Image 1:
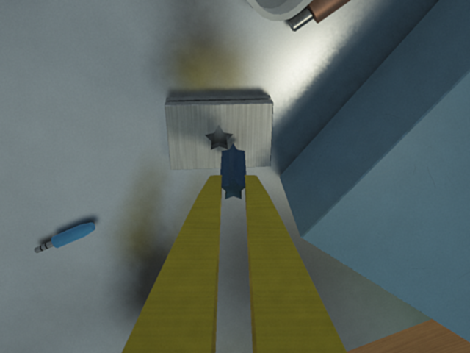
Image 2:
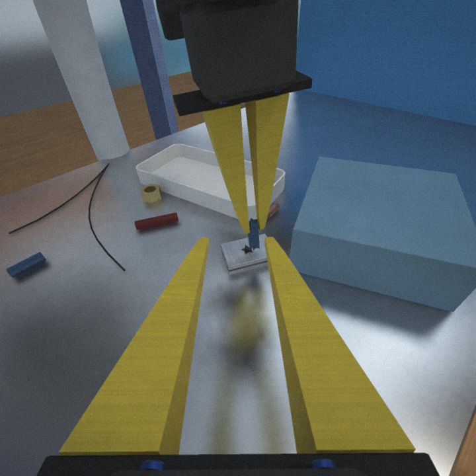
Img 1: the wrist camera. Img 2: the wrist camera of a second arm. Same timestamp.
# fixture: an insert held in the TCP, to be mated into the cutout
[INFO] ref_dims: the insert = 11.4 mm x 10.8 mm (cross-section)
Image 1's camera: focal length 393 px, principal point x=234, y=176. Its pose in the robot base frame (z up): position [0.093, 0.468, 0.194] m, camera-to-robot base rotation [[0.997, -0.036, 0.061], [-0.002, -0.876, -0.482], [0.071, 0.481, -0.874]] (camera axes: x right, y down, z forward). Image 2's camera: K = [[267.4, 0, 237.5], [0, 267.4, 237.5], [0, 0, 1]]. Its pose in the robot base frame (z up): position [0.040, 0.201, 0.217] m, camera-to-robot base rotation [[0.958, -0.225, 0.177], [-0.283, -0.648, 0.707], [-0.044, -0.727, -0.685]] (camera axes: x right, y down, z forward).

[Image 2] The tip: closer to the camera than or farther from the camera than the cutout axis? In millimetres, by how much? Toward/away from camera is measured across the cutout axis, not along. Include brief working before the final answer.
Image 2: tip at x=254, y=246, cutout at x=247, y=249
Image 1: tip at x=233, y=153, cutout at x=219, y=138
Let g be the gap along the axis, d the offset away from image 2's camera, and s the offset to the right in image 2
s ≈ 7.8 mm
In image 2 it looks 3.0 mm out along the axis: 0.7 g + 0.72 d - 0.01 s = 3.0
In image 1 it looks 7.9 mm out along the axis: 0.4 g - 0.85 d + 0.34 s = 7.9
Solving: g = 7.2 mm, d = -2.8 mm
Final answer: closer, 2.8 mm

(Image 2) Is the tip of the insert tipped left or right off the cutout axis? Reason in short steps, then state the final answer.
Tip at x=254, y=246
30 mm back along its center line: x=253, y=224
If it were straight, that would be at x=254, y=224
The difference has a component of 1.9 px left
At about 1.05 px/mm, that's 1.9 / 1.05 = 1.8 mm
Its tail end leans asin(1.8 / 30) = 3° that way, so its tip points right
Final answer: right

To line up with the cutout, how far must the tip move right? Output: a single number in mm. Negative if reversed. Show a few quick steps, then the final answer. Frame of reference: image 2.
Tip at x=254, y=246, cutout at x=247, y=249
Gap along the axis ≈ 7.4 mm
Pushed straight in, it lands at x=254, y=251
Its miss has a component of 7.4 px right
Scale that way ≈ 0.95 px/mm
Offset = 7.4 / 0.95 = 7.8 mm
Final answer: -7.8
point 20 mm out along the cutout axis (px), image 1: x=220, y=156
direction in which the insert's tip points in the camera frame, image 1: [-0.01, -0.49, 0.87]
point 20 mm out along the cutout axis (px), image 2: x=247, y=235
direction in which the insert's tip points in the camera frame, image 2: [0.11, 0.71, 0.70]
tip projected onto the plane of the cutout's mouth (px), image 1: x=232, y=147
